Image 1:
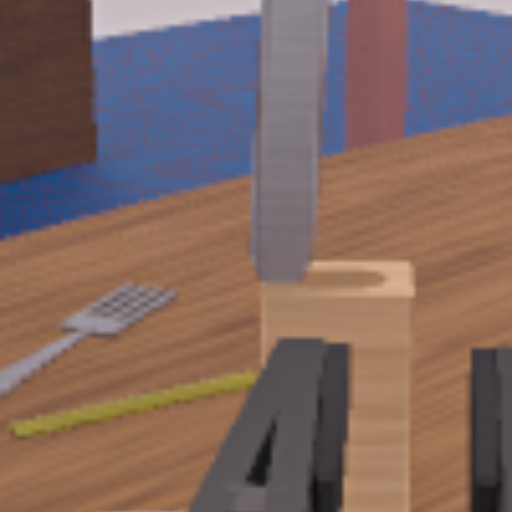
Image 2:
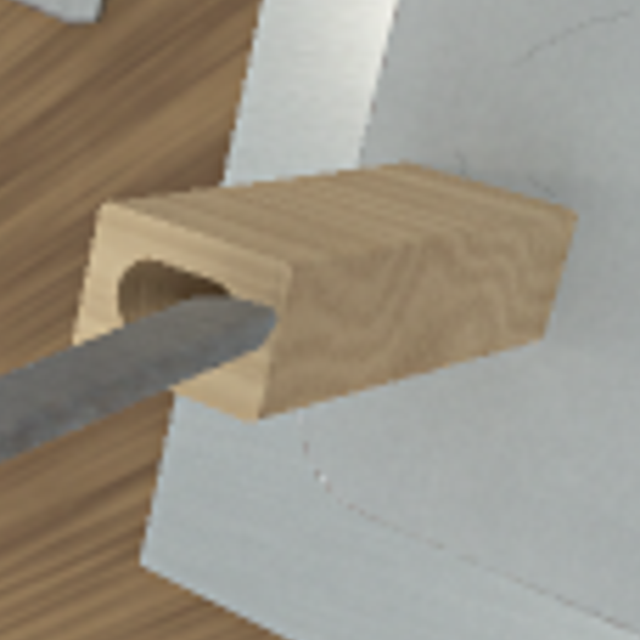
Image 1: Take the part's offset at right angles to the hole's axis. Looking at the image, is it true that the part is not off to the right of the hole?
Yes
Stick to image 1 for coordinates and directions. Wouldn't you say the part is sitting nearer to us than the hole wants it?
Yes
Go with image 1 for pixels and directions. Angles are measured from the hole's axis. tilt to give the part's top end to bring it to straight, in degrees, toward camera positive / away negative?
+10.0°
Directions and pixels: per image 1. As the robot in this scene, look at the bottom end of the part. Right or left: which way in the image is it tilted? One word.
left
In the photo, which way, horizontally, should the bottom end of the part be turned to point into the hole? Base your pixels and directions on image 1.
Right
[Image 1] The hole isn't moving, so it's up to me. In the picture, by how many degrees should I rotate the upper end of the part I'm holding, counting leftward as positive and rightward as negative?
3.4°
